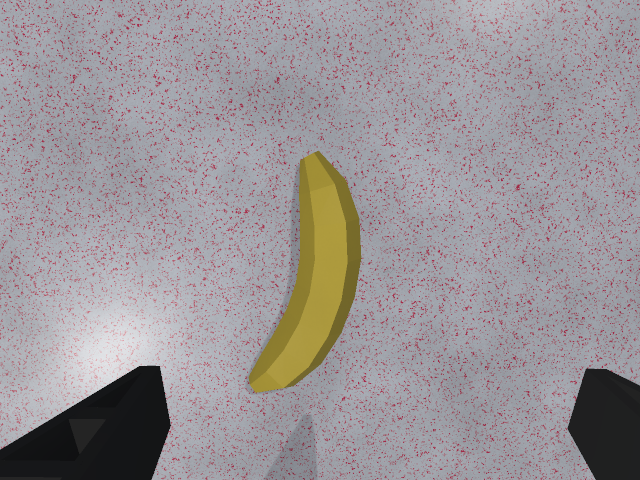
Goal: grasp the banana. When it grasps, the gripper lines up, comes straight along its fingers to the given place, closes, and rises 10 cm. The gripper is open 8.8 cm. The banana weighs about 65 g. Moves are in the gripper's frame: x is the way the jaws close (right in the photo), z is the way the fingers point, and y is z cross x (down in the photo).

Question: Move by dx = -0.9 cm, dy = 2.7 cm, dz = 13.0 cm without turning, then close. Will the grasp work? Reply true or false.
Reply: true

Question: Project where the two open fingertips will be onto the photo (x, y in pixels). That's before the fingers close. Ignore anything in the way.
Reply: (243, 257) and (409, 257)

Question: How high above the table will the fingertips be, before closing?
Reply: 1.0 cm

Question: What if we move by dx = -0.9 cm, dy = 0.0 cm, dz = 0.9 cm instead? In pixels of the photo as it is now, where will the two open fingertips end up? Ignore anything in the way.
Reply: (140, 369) and (516, 371)

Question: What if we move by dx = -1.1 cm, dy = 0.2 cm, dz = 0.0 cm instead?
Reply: (117, 403) and (523, 406)

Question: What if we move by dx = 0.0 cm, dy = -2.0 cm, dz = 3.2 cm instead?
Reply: (196, 249) and (527, 250)

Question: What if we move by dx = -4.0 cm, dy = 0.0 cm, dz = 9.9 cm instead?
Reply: (155, 229) and (356, 229)

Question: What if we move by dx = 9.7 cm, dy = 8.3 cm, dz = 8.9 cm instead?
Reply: (452, 396) and (633, 397)

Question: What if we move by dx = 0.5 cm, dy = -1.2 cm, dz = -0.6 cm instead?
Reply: (174, 370) and (637, 373)
